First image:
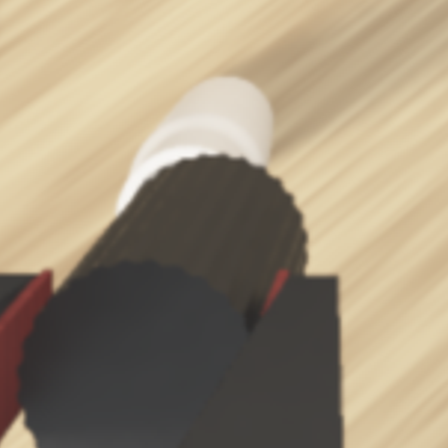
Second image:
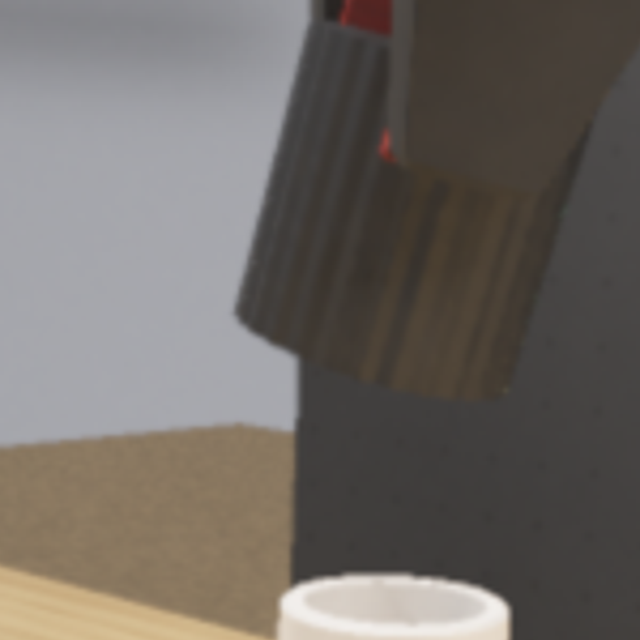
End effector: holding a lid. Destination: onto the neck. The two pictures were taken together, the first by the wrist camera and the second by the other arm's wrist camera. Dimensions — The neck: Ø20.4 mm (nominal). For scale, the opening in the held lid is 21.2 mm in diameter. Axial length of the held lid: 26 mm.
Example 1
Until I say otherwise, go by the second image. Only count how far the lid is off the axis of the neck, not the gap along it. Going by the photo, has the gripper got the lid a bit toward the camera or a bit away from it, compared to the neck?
A bit away from the camera, 6.3 mm.
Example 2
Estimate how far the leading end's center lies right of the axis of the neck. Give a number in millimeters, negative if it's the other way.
-3.1
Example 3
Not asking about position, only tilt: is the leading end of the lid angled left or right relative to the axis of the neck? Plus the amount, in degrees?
left, 13 degrees
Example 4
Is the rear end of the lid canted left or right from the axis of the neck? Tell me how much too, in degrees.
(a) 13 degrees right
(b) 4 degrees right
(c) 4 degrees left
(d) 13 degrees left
a
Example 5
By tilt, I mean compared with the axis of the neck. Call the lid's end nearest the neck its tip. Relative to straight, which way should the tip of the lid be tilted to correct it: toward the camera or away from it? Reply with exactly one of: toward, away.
toward
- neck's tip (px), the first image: (182, 214)
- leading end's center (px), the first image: (214, 247)
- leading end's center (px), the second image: (372, 349)
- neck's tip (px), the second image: (395, 602)
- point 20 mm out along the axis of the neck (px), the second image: (405, 380)
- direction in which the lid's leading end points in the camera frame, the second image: [-0.28, 0.91, 0.30]
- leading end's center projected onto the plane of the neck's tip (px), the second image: (362, 584)
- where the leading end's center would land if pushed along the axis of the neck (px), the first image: (227, 202)
